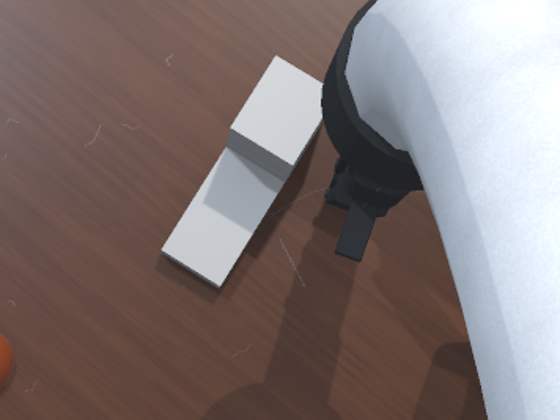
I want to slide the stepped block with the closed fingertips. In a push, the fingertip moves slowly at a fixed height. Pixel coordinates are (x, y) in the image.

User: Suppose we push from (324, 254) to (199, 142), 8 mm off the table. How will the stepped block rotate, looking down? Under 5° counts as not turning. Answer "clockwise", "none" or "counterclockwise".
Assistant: clockwise
